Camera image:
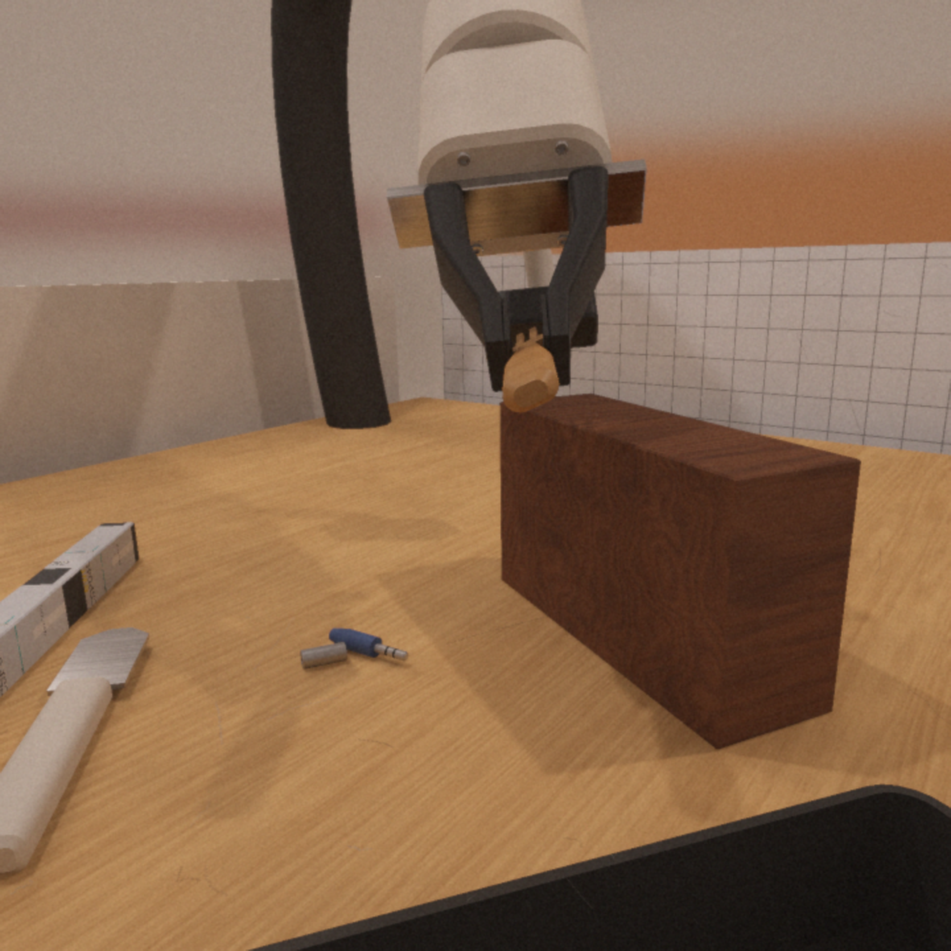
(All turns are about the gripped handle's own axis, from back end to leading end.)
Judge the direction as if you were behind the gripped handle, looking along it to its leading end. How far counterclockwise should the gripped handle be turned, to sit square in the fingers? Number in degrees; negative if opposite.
20

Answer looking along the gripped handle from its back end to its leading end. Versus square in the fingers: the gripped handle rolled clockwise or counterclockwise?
Clockwise

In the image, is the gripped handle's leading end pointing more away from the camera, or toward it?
Toward

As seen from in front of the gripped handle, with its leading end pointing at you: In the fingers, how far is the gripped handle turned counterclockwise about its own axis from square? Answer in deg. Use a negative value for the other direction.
20
